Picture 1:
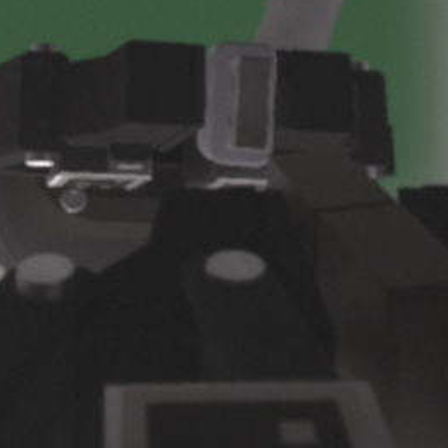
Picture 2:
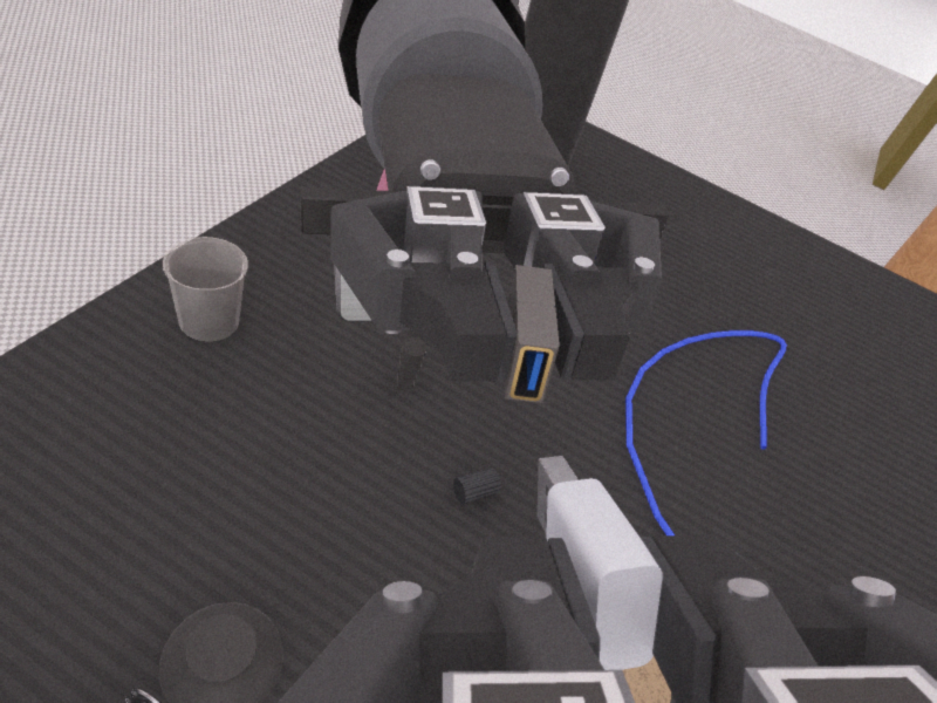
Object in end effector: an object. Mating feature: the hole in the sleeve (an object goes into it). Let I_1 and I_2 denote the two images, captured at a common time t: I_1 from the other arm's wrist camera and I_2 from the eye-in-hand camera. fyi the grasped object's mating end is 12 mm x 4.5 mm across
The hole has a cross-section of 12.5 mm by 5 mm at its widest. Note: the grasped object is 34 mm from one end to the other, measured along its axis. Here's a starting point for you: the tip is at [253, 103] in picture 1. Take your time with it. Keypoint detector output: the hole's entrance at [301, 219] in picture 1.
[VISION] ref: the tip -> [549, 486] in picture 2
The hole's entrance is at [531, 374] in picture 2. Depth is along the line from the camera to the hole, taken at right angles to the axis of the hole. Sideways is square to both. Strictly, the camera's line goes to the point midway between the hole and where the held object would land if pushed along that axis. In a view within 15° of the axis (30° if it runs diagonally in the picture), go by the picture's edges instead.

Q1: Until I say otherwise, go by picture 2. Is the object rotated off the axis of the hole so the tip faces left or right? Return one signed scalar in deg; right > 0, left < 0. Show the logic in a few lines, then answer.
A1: Tip at [549, 486]
30 mm back along its center line: [616, 600]
If it were straight, that would be at [560, 649]
The difference has a component of 57.0 px right
At about 7.2 px/mm, that's 57.0 / 7.2 = 7.9 mm
Its back end leans asin(7.9 / 30) = 15° that way, so its tip points left
Answer: -15
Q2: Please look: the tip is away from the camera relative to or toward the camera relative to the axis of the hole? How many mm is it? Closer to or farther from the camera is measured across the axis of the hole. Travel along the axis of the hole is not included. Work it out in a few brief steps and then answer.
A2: Picture 2: tip at [549, 486], hole at [531, 374]
Picture 1: tip at [253, 103], hole at [301, 219]
Let g be the gap along the axis, d the offset away from picture 2's camera, and s the offset to the right in picture 2
s ≈ 2.2 mm
In picture 2 it looks 19.8 mm out along the axis: 0.66 g + 0.75 d - 0.01 s = 19.8
In picture 1 it looks 4.8 mm across the axis (right is positive): 0.78 d + 0.62 s = 4.8
Solving: g = 25.0 mm, d = 4.4 mm
Answer: away, 4.4 mm
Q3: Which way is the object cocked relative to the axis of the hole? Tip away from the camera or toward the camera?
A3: away
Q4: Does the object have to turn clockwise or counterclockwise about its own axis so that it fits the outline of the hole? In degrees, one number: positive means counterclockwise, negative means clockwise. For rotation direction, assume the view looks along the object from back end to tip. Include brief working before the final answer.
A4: Across its tip, its midline runs from [537, 487] to [561, 484]
Matched to the hole, that would run from [537, 486] to [561, 486]
So it's rolled about 7° counterclockwise
Answer: -7
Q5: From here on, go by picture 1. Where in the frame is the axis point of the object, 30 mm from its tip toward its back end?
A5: [229, 103]
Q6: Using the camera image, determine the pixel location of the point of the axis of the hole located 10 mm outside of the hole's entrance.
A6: [269, 180]
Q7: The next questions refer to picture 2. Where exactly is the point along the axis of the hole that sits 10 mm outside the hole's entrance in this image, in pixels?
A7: [532, 409]
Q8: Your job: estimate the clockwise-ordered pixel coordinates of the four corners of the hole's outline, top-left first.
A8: [524, 348], [550, 352], [537, 398], [513, 395]
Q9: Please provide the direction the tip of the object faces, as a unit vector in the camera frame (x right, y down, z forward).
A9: [-0.20, -0.36, 0.91]
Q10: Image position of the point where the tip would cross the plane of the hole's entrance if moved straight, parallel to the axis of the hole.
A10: [543, 389]
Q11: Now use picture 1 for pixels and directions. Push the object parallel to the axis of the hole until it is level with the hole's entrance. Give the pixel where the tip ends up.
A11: [330, 183]
